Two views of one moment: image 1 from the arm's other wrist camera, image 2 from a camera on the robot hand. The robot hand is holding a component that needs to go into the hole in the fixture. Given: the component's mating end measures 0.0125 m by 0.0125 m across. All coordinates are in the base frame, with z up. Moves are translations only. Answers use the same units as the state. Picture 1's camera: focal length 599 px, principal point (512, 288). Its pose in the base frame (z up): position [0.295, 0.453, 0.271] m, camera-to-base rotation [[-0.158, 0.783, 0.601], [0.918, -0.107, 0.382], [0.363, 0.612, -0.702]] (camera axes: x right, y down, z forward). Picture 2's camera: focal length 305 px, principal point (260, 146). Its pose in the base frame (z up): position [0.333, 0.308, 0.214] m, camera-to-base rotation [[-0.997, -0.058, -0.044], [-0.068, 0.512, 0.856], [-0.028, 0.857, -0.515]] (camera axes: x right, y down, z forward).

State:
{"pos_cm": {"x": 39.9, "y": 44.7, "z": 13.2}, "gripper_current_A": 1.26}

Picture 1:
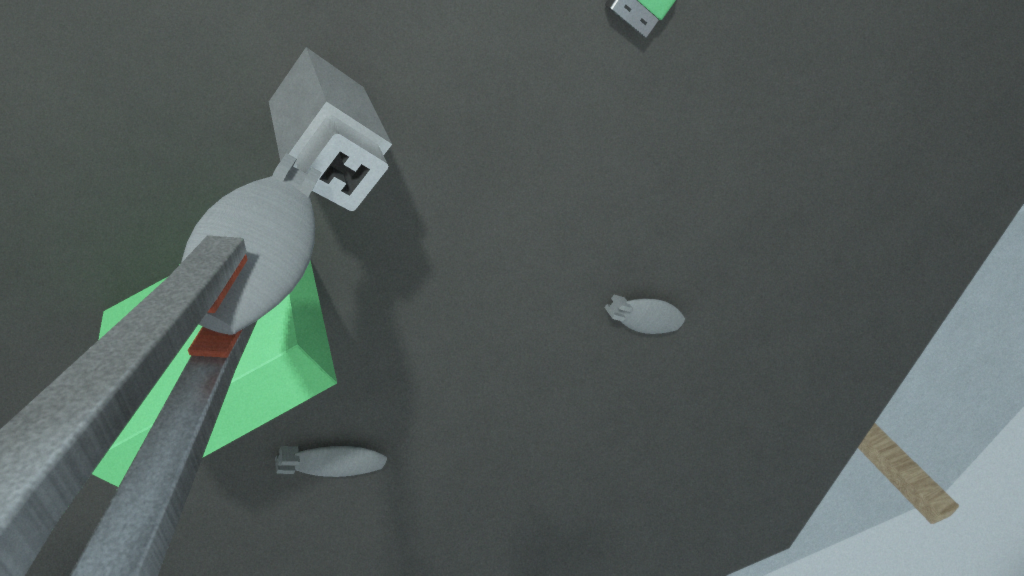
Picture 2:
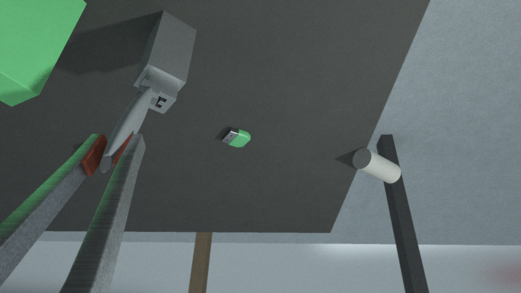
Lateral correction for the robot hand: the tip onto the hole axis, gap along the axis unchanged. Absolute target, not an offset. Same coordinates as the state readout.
{"x": 40.1, "y": 46.3, "z": 13.2}

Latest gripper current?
1.26 A

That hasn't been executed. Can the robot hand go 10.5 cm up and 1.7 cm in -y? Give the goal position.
{"x": 39.9, "y": 43.0, "z": 23.7}
